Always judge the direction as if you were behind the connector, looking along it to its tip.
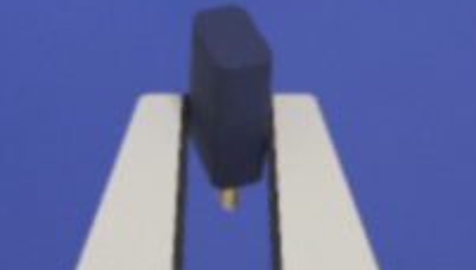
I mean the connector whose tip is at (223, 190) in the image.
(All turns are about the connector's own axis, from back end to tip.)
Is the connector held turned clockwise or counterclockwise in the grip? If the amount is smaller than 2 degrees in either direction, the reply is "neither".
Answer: Counterclockwise
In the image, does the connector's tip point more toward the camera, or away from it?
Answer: Away
